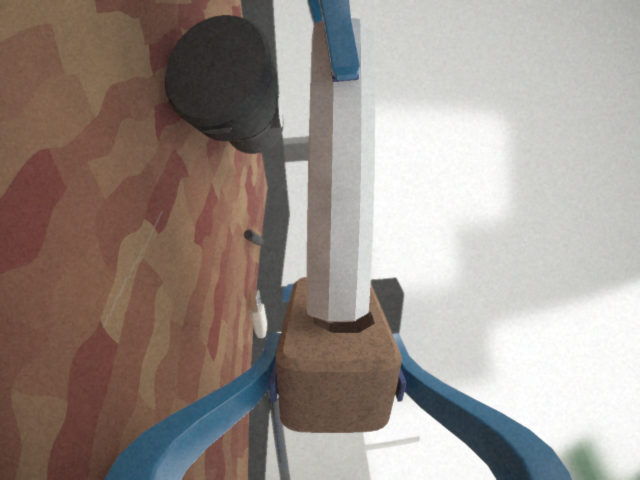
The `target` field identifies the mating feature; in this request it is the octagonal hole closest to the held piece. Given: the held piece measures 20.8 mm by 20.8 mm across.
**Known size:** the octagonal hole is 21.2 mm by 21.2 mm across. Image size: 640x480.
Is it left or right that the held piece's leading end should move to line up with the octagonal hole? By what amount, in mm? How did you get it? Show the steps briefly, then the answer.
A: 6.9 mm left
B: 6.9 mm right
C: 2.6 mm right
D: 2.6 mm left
Tip at (336, 310), octagonal hole at (343, 317)
Gap along the axis ≈ 2.6 mm
Pushed straight in, it lands at (336, 317)
Its miss has a component of 7.4 px left
Scale that way ≈ 2.83 px/mm
Offset = 7.4 / 2.83 = 2.6 mm
So: C

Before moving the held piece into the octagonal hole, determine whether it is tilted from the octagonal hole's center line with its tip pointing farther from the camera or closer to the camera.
Closer
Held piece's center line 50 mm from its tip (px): (340, 164)
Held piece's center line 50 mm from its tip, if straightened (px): (341, 163)
